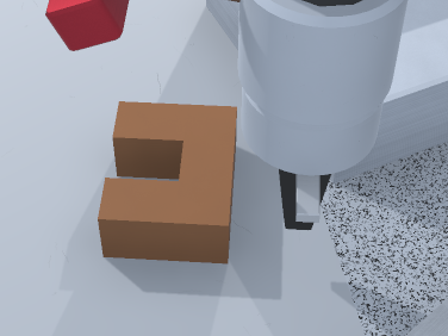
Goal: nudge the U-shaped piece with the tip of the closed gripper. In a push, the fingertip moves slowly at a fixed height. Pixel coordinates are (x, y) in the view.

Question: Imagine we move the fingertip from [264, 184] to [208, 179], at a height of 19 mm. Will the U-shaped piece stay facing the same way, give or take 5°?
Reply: Yes.
